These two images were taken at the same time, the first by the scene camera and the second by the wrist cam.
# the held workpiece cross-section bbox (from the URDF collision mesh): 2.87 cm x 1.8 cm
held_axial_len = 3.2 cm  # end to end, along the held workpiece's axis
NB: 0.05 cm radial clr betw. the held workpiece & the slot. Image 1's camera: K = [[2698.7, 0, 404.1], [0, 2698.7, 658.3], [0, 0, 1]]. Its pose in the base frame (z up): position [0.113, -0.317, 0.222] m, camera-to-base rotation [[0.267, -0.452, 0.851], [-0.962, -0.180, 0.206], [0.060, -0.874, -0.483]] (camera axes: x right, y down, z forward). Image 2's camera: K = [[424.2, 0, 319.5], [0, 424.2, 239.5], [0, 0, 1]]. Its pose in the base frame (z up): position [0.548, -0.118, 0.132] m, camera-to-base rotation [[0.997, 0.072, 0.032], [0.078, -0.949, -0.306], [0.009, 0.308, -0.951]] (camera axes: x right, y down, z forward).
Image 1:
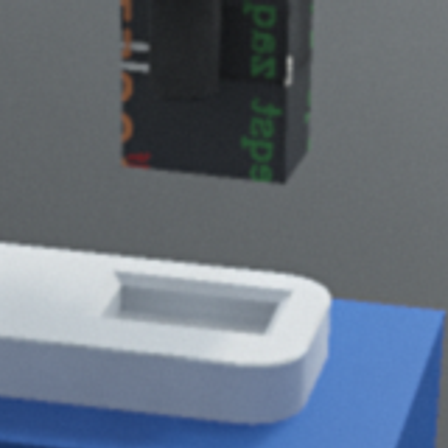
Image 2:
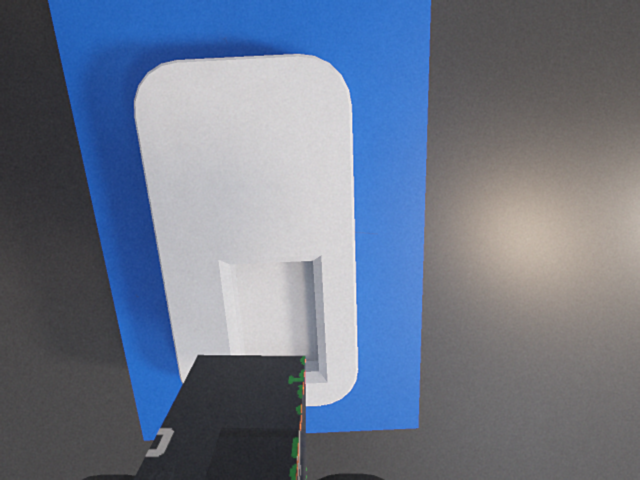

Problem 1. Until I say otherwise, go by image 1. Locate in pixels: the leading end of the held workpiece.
[216, 158]
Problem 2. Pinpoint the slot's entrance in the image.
[189, 302]
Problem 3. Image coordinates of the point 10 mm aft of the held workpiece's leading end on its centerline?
[217, 102]
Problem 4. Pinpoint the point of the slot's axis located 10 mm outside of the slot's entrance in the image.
[190, 249]
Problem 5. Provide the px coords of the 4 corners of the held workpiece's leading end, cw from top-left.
[151, 133], [308, 151], [285, 185], [122, 166]
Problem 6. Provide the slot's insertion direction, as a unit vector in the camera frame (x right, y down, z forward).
[-0.06, 0.87, 0.48]
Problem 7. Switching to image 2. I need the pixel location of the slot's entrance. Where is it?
[275, 324]
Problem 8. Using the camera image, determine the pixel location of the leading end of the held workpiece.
[255, 425]
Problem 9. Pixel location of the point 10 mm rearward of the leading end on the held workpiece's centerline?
[245, 471]
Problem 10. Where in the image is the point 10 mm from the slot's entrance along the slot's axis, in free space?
[271, 347]
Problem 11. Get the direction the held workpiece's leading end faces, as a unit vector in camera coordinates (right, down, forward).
[0.01, -0.30, 0.95]
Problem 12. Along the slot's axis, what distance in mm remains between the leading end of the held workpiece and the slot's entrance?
27.7 mm
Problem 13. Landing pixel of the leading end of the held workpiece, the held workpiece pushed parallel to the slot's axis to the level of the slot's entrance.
[271, 341]
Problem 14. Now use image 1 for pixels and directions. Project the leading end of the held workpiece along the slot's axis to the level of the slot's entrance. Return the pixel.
[212, 308]
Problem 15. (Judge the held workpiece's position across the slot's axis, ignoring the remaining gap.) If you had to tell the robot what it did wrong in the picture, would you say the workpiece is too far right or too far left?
I'd say it's too far right.
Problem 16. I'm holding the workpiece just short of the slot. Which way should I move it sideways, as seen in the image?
Left.
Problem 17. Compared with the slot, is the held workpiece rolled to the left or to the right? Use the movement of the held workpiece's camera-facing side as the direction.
Left
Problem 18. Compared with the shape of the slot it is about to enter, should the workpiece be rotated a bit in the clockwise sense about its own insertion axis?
No
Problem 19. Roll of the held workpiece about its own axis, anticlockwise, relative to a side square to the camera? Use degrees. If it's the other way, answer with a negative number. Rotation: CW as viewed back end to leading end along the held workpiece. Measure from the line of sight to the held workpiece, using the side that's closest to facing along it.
-15
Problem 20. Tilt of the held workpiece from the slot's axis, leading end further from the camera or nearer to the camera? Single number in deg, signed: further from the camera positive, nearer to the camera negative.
1
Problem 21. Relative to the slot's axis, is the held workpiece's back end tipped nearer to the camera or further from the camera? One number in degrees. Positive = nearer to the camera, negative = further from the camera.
1
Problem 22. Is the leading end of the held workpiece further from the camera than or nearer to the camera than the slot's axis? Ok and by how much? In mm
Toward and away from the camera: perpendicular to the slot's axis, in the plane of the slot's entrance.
2.4 mm nearer
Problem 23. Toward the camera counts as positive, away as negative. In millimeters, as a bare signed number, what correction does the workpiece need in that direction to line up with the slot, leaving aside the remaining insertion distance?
-2.4
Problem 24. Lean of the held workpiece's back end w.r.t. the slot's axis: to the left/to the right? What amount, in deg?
1° left
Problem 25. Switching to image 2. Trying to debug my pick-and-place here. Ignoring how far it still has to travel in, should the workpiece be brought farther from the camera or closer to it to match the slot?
Closer
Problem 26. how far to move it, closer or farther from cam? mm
closer, 4.8 mm
